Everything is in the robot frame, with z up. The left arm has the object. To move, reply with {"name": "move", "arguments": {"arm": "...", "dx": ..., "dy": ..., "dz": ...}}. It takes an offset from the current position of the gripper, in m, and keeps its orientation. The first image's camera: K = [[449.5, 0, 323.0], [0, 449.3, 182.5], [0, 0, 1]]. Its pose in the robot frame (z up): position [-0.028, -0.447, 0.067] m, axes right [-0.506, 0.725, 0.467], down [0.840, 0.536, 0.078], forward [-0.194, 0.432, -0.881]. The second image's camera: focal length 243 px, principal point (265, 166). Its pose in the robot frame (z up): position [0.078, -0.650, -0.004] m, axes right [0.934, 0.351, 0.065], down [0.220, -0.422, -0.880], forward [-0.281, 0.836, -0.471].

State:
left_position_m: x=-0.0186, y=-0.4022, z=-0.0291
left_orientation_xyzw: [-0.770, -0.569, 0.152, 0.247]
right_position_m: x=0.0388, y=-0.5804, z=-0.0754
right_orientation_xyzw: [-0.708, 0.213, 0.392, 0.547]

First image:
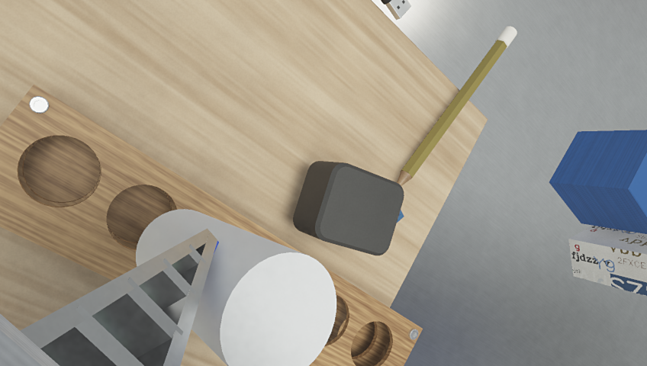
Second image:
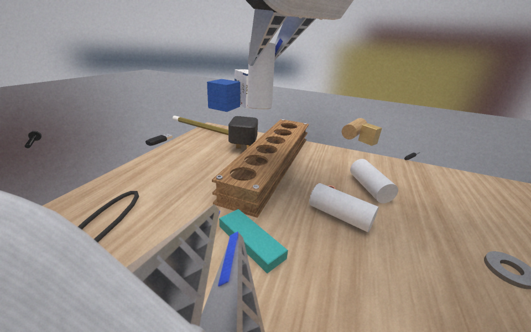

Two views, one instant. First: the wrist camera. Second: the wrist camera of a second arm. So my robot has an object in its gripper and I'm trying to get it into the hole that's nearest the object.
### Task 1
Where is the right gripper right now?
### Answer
x=0.0388, y=-0.5804, z=-0.0754
